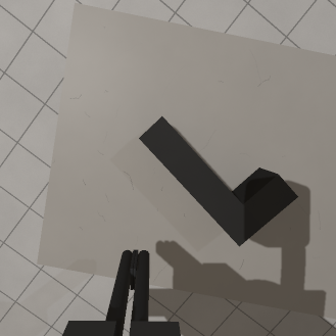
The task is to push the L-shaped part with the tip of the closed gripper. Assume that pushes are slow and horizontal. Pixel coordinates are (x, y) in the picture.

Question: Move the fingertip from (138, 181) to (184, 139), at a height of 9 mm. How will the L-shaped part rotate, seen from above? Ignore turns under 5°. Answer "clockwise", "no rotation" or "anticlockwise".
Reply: clockwise
